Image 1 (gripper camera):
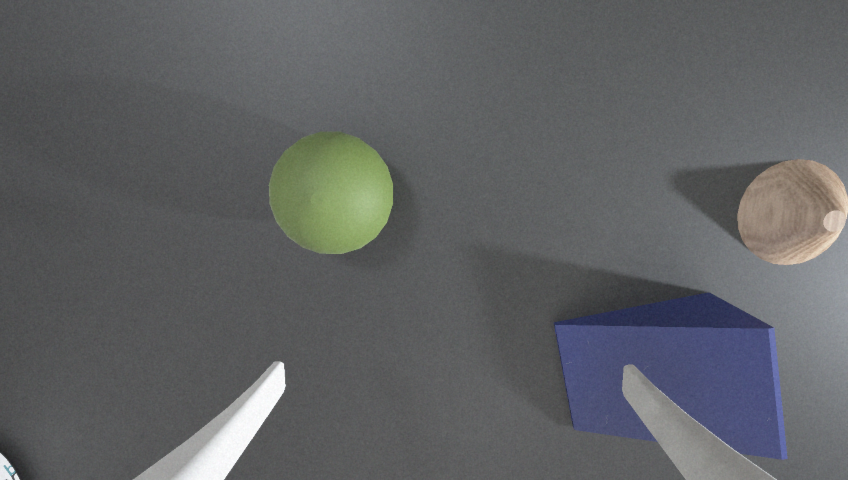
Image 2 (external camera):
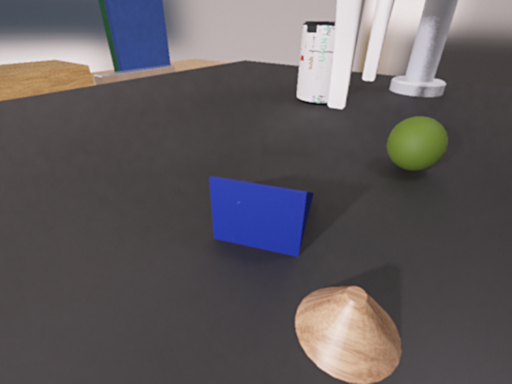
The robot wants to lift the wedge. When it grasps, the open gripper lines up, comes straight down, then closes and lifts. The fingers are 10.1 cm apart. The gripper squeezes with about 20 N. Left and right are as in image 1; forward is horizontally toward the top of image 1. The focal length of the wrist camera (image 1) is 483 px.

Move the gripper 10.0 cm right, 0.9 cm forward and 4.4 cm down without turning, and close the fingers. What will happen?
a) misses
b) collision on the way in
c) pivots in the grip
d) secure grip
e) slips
e
